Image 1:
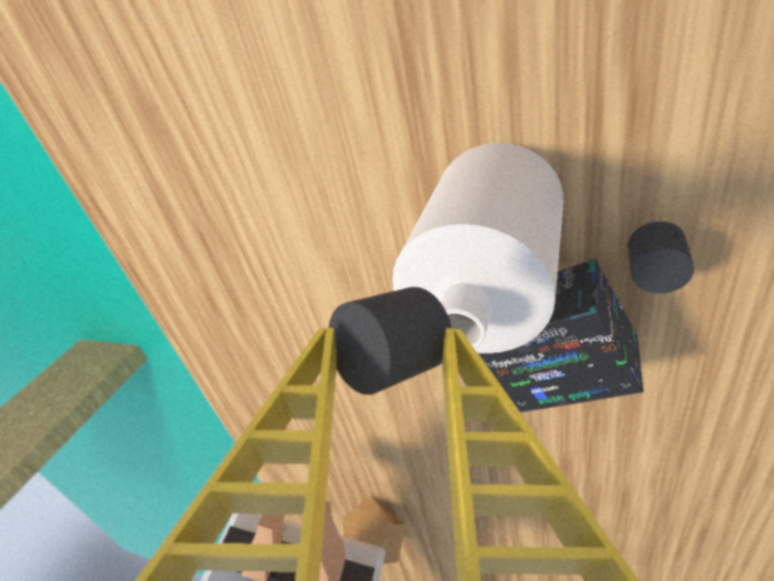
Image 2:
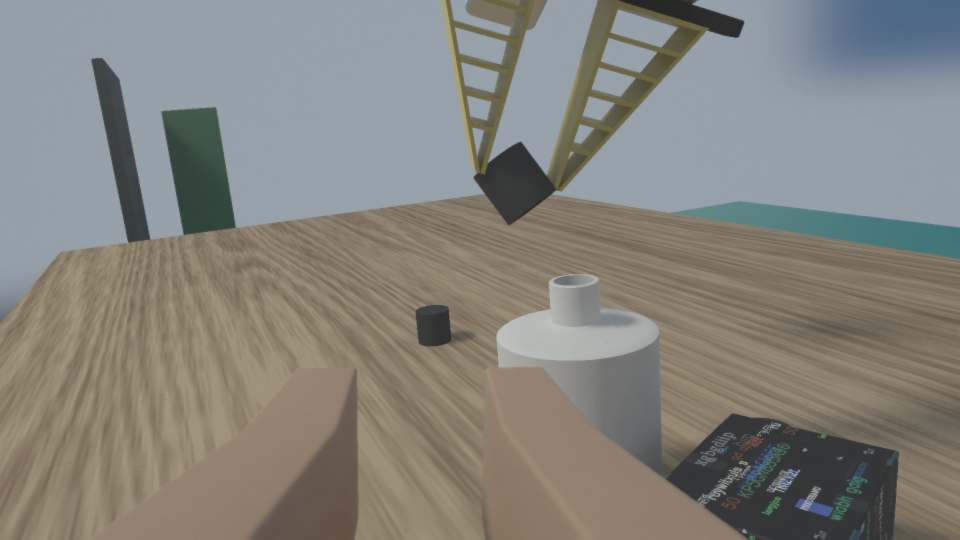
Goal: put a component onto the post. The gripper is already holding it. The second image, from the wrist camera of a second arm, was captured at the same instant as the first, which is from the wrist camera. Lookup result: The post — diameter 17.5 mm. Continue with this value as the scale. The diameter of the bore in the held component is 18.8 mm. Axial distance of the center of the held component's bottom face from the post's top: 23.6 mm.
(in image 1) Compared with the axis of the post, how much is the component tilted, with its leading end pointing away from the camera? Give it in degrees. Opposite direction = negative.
15
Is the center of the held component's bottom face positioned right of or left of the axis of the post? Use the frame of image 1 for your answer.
Left
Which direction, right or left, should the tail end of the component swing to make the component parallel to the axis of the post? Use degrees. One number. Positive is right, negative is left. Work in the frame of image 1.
32
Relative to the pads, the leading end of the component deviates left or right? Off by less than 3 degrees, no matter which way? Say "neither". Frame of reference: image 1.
Right
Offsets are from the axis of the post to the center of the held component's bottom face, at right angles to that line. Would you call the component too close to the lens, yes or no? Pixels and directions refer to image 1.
Yes
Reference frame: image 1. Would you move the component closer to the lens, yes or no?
No
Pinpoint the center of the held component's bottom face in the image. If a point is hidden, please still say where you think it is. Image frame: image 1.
[419, 327]
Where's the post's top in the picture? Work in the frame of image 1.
[458, 330]
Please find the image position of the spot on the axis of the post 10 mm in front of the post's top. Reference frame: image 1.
[451, 352]
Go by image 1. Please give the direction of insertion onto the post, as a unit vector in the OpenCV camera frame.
[0.32, -0.61, 0.73]
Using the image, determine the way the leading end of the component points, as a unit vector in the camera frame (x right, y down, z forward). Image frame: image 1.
[0.72, -0.17, 0.67]
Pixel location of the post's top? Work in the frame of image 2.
[573, 280]
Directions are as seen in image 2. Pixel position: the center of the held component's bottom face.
[532, 207]
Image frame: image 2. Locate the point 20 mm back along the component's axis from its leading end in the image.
[500, 164]
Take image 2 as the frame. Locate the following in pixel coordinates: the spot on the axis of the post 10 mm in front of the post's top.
[572, 252]
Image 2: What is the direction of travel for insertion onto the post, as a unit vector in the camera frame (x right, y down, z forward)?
[0.08, 0.97, 0.23]
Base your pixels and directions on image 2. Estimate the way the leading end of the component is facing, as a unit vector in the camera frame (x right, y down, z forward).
[0.60, 0.80, -0.01]
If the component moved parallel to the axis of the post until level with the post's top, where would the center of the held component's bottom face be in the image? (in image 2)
[536, 270]
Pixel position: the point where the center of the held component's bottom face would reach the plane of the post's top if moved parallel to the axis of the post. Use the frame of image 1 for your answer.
[440, 275]
